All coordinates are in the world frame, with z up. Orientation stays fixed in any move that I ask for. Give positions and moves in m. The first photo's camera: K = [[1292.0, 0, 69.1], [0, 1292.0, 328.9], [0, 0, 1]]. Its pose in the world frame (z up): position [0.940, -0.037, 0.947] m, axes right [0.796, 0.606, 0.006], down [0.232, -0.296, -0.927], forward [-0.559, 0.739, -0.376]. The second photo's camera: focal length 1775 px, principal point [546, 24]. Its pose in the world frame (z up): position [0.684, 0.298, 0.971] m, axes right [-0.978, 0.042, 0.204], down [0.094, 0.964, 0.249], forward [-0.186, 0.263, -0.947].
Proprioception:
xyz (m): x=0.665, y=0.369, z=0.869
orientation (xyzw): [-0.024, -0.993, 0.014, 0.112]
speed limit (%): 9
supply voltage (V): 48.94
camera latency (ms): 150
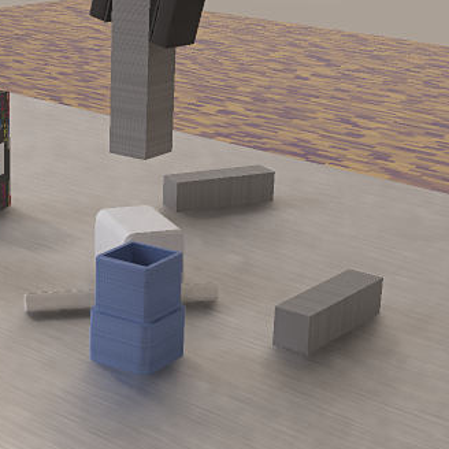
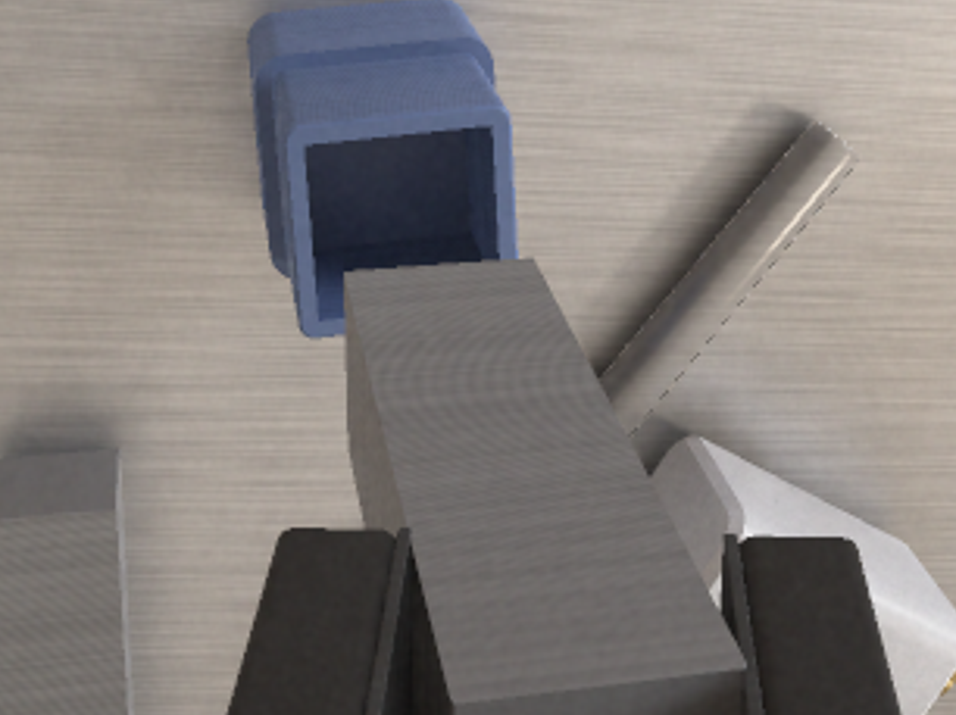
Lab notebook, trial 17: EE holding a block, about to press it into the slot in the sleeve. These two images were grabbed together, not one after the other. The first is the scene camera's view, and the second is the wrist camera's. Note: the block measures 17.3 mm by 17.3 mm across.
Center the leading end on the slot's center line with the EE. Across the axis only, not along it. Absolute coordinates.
x=0.663, y=0.373, z=0.869
